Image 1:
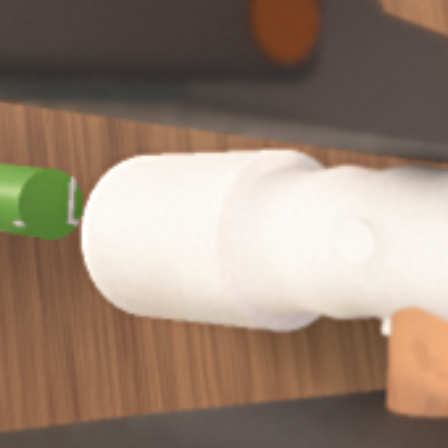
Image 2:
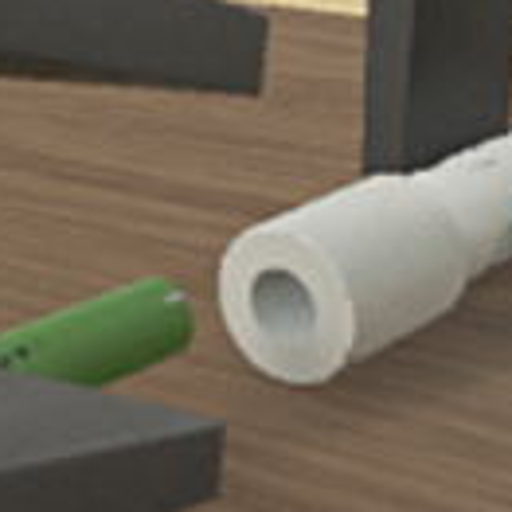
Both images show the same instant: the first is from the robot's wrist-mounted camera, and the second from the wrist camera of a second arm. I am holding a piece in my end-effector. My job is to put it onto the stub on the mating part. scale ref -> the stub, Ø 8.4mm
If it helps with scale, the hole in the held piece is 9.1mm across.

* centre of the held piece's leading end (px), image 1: (151, 236)
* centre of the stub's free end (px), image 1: (51, 204)
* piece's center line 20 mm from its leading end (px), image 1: (271, 240)
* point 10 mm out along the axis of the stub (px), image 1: (99, 211)
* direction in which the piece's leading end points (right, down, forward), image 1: [-0.79, -0.05, 0.62]
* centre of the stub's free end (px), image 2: (164, 316)
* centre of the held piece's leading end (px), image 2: (282, 306)
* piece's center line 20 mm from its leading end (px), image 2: (387, 254)
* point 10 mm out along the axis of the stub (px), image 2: (232, 288)
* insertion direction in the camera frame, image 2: [-0.77, 0.26, -0.58]
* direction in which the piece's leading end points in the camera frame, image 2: [-0.73, 0.28, -0.63]
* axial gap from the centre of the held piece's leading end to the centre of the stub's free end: 15.7 mm
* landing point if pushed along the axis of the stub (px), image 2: (178, 351)
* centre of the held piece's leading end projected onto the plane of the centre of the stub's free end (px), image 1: (74, 224)
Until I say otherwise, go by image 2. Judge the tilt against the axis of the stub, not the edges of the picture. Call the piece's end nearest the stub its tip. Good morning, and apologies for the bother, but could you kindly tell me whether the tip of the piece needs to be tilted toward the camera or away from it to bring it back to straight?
Away
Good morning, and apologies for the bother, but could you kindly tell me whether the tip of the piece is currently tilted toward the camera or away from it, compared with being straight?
Toward
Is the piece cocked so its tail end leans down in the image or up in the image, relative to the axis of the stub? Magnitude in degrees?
2 degrees up
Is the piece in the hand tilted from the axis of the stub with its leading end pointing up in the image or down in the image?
down
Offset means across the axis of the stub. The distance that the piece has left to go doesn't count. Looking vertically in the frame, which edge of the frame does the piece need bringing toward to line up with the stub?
The top edge
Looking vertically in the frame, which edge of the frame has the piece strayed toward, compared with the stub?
The bottom edge
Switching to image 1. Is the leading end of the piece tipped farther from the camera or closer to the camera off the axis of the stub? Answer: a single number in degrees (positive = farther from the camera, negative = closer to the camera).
0
